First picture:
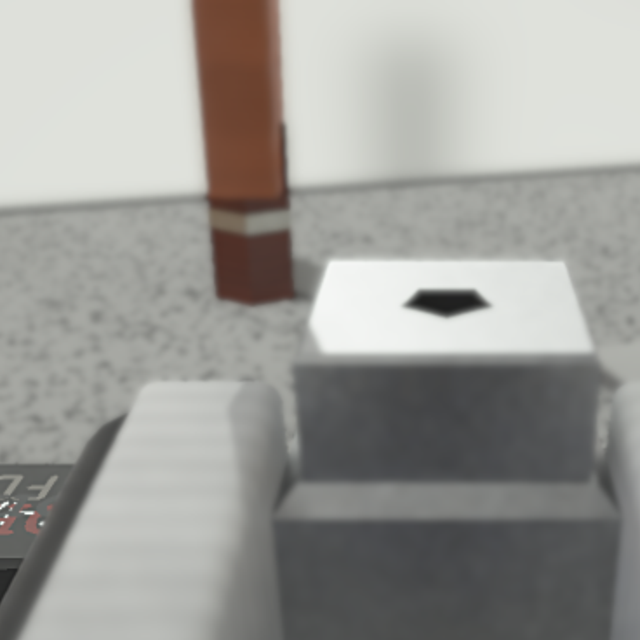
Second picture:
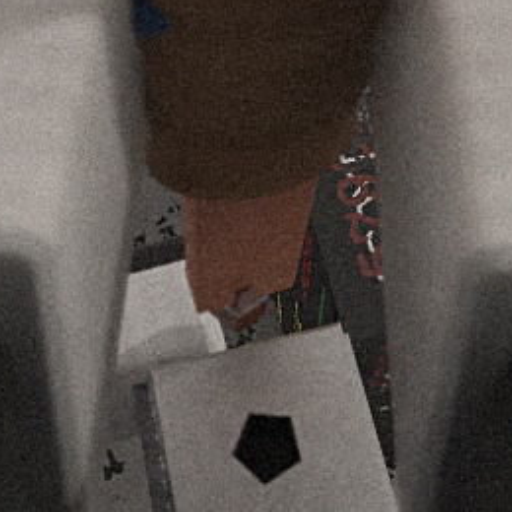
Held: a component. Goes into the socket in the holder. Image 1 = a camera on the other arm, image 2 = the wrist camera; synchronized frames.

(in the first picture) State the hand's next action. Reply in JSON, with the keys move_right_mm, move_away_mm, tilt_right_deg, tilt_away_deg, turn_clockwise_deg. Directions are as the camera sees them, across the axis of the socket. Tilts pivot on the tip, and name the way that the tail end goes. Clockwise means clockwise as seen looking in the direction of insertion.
{"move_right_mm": 10.2, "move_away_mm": -1.1, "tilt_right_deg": -2, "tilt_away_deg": -2, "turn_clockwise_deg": 4}
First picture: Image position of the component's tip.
[256, 296]
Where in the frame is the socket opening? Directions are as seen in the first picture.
[446, 301]
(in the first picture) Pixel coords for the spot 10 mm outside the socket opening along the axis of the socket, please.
[446, 102]
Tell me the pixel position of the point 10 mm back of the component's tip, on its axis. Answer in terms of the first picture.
[243, 95]
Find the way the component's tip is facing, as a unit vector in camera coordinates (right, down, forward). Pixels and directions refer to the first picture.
[-0.03, 0.87, 0.49]
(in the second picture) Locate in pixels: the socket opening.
[267, 445]
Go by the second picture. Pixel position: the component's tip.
[236, 305]
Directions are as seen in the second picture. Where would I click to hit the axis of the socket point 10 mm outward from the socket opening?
[267, 405]
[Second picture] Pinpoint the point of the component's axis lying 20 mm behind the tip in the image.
[247, 197]
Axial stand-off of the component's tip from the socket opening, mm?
0.3 mm
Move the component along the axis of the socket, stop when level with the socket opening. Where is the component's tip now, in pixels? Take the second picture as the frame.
[236, 306]
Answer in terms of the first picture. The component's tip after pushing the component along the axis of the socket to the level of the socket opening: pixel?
[256, 301]
